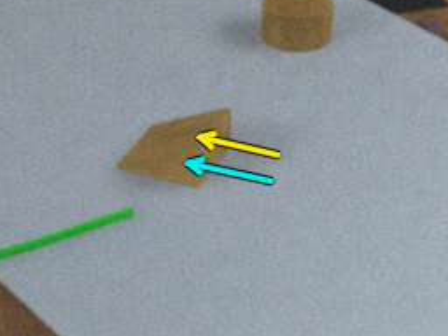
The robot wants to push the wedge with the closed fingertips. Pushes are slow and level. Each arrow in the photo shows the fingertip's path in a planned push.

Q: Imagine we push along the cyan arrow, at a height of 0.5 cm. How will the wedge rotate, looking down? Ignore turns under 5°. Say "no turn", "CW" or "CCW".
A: CW
